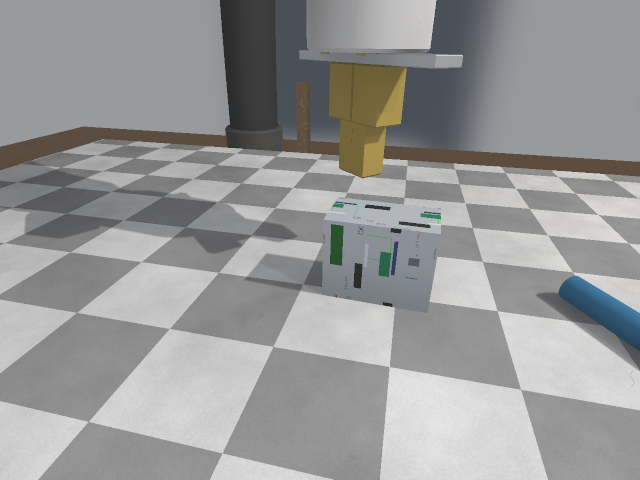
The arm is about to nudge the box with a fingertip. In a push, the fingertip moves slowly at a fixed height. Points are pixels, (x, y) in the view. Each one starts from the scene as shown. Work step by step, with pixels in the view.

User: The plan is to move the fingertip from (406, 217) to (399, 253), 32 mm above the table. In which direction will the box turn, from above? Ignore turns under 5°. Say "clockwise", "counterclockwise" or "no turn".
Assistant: Center of mass: (380, 252)
Looking along the push, its line passes 11 mm left of the center of mass.
Pushing on the left turns it clockwise.
Answer: clockwise

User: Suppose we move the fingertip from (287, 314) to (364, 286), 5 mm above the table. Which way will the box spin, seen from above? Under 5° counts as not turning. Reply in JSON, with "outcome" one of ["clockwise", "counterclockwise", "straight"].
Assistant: Center of mass: (380, 252)
The line of the push goes through the center of mass.
The fingertip meets that side 42° from head-on, so it slides along it, and the force ends up left of the center of mass.
That turns it clockwise.
Answer: {"outcome": "clockwise"}

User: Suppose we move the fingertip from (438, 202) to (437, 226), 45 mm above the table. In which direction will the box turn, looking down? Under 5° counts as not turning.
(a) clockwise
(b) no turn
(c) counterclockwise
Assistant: Center of mass: (380, 252)
Looking along the push, its line passes 30 mm left of the center of mass.
Pushing on the left turns it clockwise.
Answer: a

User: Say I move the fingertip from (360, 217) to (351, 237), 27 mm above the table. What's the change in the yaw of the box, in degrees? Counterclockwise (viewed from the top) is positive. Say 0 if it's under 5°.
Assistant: Center of mass: (380, 252)
Looking along the push, its line passes 20 mm right of the center of mass.
Pushing on the right turns it counterclockwise.
Answer: 29

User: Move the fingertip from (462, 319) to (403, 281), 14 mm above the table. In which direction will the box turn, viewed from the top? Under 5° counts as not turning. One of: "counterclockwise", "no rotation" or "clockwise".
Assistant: Center of mass: (380, 252)
Looking along the push, its line passes 2 mm right of the center of mass.
The fingertip meets that side 50° from head-on, so it slides along it, and the force ends up right of the center of mass.
That turns it counterclockwise.
Answer: counterclockwise
